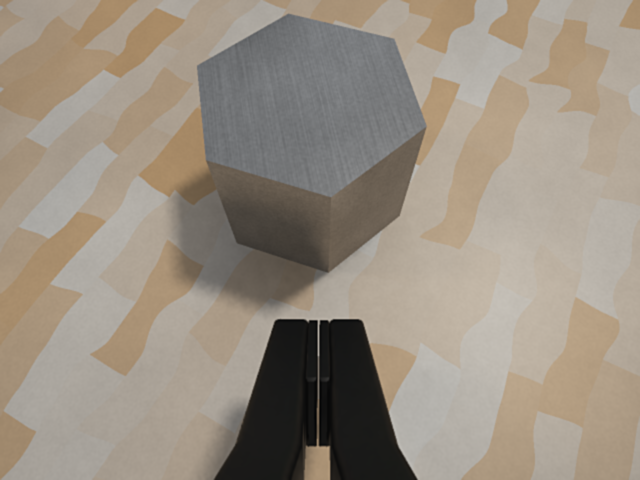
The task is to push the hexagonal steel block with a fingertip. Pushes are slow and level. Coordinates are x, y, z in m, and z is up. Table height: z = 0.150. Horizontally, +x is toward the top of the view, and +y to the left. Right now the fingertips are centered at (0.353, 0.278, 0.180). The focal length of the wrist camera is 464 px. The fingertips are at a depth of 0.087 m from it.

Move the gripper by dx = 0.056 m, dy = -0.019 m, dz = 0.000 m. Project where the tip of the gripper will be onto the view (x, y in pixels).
(399, 117)

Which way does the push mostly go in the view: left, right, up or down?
up

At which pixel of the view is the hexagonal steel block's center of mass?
(309, 149)

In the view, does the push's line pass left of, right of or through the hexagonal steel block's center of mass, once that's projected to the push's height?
Right of it

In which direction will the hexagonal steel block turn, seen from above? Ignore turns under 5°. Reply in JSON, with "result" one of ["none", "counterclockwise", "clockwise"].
{"result": "counterclockwise"}

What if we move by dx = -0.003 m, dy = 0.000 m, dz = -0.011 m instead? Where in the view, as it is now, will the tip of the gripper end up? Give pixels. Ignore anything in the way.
(319, 378)

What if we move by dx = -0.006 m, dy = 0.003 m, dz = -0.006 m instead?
(301, 388)
